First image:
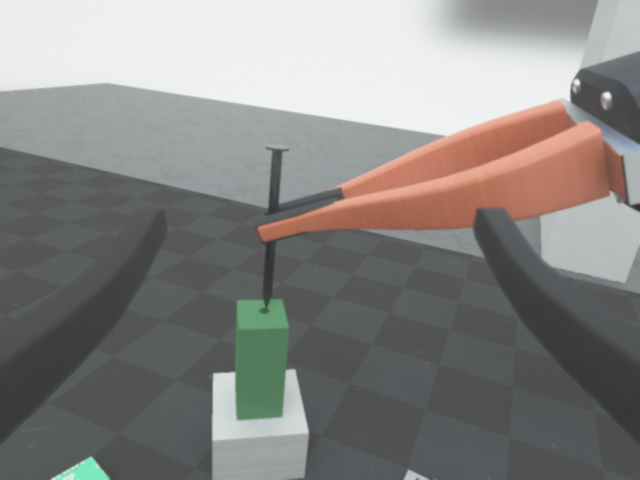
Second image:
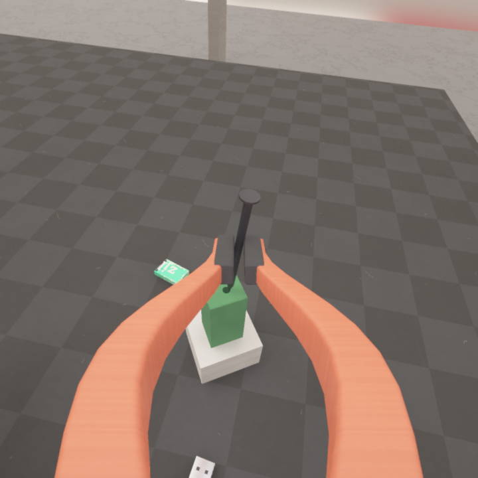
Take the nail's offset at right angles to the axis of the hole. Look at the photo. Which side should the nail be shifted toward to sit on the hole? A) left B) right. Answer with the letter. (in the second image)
A
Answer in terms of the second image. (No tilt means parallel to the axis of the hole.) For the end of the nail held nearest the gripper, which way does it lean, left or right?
right
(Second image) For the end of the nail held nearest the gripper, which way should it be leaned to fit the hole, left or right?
left
